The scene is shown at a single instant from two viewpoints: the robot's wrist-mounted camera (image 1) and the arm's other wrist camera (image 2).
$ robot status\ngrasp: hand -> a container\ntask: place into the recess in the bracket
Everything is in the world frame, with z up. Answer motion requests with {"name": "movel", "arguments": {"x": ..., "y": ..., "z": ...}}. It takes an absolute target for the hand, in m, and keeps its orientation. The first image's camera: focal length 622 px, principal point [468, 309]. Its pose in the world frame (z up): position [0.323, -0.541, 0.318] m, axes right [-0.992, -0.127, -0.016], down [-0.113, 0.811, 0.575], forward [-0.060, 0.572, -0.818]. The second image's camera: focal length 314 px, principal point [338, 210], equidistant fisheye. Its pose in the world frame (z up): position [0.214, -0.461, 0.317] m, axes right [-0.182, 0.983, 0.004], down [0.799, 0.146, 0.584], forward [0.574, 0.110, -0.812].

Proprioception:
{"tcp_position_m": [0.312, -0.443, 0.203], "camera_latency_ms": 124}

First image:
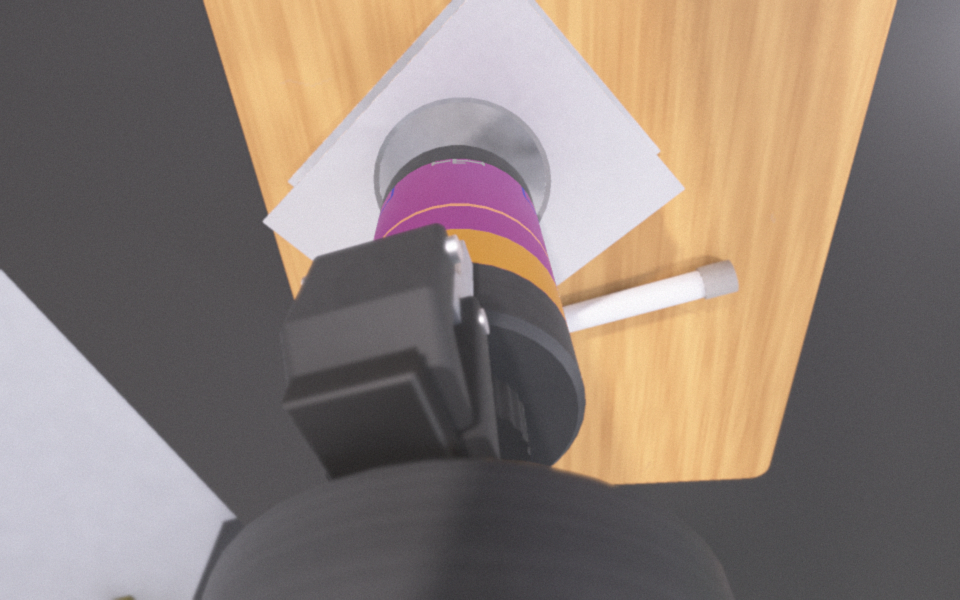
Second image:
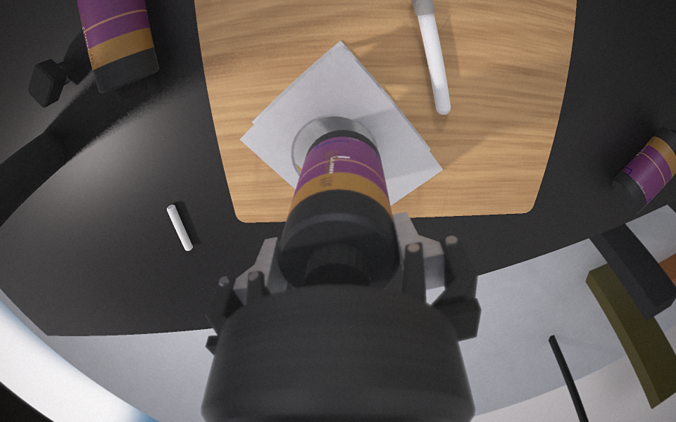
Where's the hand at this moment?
[0.312, -0.443, 0.203]
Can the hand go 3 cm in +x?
{"name": "movel", "arguments": {"x": 0.342, "y": -0.443, "z": 0.203}}
